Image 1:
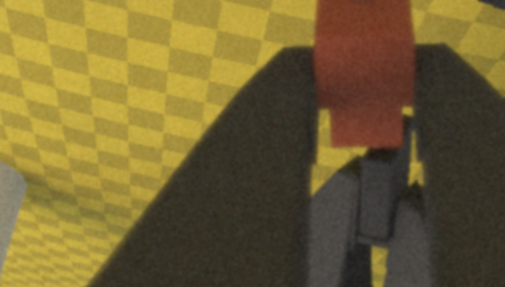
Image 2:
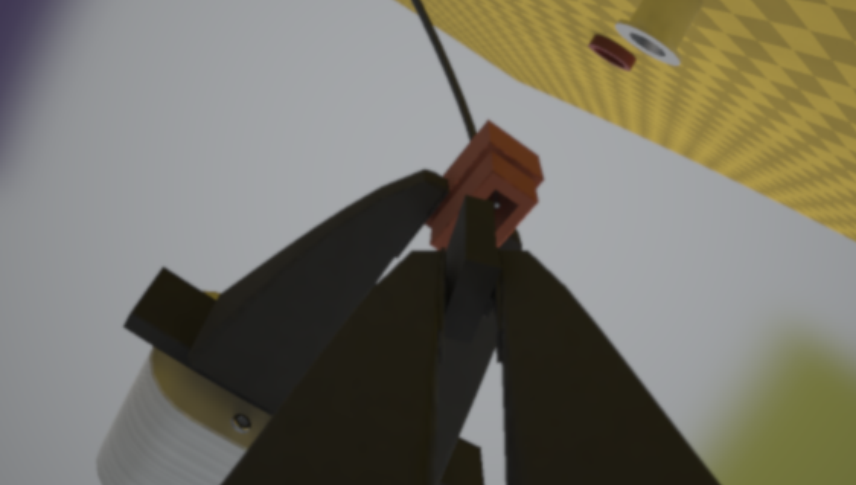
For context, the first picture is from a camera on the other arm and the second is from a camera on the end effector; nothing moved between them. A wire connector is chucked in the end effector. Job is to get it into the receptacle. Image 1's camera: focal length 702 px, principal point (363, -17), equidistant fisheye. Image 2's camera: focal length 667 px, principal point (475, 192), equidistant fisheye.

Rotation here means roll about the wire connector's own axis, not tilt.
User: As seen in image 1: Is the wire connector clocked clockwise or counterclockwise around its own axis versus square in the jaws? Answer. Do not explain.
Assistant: Counterclockwise

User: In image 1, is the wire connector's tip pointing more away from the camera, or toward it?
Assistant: Toward

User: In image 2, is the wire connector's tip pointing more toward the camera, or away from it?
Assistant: Away

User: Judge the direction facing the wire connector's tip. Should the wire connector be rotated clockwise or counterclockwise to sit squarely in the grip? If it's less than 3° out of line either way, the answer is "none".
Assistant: Clockwise

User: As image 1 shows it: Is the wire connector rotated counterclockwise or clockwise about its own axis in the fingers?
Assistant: Counterclockwise
